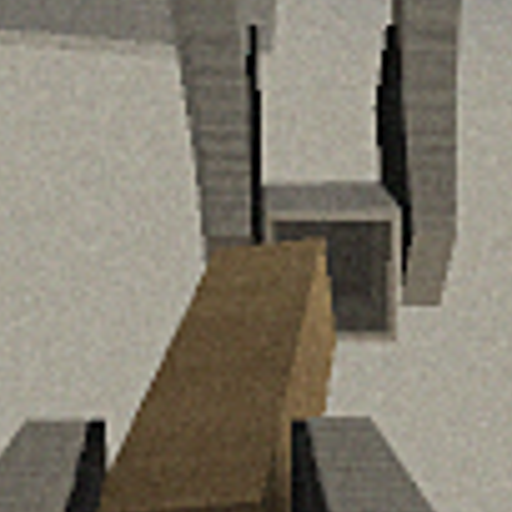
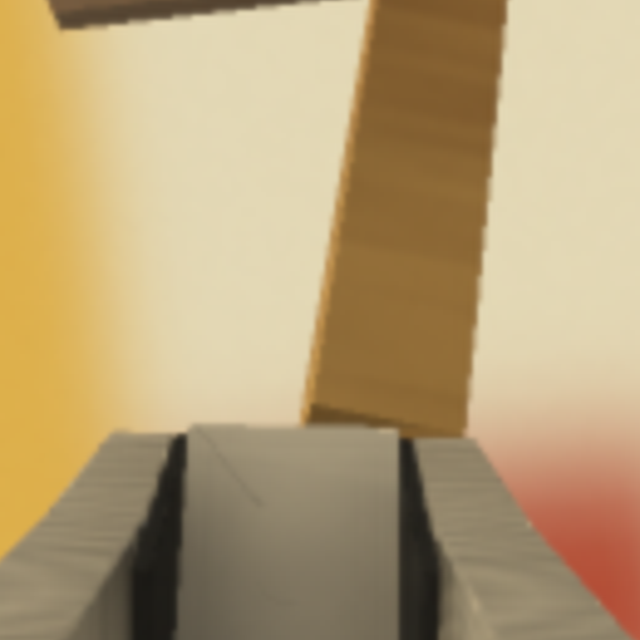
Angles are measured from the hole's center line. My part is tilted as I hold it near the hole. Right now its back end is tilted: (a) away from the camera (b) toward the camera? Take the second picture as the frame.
a
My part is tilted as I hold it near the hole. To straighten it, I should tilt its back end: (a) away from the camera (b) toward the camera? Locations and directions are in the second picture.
b
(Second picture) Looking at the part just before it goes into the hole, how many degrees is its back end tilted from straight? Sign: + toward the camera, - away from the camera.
-5°
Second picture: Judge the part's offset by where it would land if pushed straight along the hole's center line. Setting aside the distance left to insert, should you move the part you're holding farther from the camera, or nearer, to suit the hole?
Nearer
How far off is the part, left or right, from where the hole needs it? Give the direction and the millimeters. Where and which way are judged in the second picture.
7.5 mm right
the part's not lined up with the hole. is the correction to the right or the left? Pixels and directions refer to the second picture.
to the left
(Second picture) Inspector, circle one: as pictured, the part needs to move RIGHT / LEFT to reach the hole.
Left
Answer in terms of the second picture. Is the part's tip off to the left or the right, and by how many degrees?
The left, 7°
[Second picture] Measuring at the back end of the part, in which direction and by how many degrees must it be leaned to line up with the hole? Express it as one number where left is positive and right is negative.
+7°
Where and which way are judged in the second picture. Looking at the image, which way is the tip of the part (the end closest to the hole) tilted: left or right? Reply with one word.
left
